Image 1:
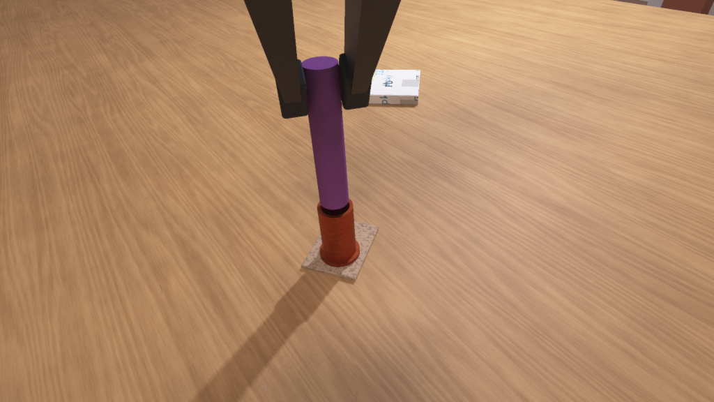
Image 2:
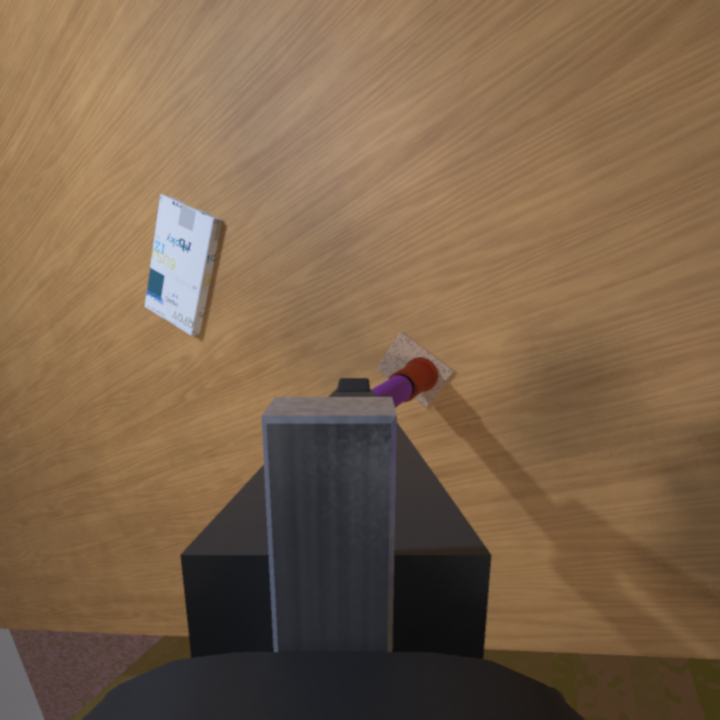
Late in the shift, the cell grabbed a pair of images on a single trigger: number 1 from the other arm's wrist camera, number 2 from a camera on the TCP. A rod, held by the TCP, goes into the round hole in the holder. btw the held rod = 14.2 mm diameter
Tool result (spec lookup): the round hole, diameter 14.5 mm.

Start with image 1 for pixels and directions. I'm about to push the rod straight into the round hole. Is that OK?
Yes. It's lined up and straight, so slide it straight in.
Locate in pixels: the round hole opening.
(335, 205)
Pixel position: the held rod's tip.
(334, 200)
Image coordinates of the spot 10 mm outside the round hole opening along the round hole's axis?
(333, 189)
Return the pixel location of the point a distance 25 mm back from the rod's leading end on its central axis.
(329, 156)
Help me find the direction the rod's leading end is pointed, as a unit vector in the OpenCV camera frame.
[0.05, 0.78, 0.63]
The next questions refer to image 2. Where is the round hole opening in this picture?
(402, 386)
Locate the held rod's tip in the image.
(399, 388)
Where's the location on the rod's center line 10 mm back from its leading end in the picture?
(392, 393)
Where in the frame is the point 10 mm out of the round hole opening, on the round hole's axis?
(395, 391)
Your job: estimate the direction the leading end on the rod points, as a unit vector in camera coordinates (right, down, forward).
[0.46, -0.18, 0.87]
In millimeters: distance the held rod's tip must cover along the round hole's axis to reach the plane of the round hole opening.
3.6 mm
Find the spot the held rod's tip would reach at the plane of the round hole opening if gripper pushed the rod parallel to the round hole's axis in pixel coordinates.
(402, 386)
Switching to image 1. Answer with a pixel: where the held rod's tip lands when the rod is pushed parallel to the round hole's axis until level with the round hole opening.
(335, 205)
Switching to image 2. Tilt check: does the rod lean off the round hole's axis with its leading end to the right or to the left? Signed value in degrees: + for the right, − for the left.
0
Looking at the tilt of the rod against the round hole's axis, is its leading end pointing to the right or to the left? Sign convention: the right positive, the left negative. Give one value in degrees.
0
